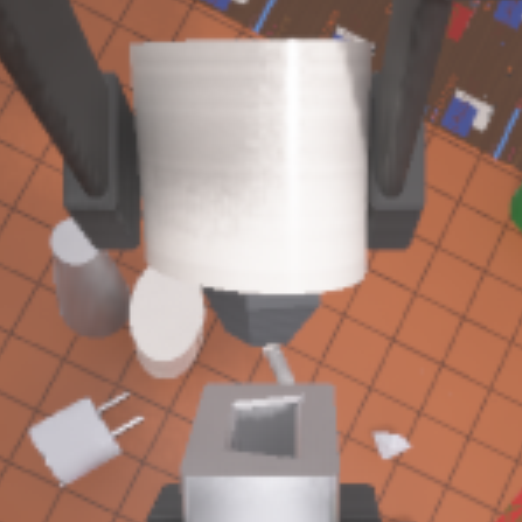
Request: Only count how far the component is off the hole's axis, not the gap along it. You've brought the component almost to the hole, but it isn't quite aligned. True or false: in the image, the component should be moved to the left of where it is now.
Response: False

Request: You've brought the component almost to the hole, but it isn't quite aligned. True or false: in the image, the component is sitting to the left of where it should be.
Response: True

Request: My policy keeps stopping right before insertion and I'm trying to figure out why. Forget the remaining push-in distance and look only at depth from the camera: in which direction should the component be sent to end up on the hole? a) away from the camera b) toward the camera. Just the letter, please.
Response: a

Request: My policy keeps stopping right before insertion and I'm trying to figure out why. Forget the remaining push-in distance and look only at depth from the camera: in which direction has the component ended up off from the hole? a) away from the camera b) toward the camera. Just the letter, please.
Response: b
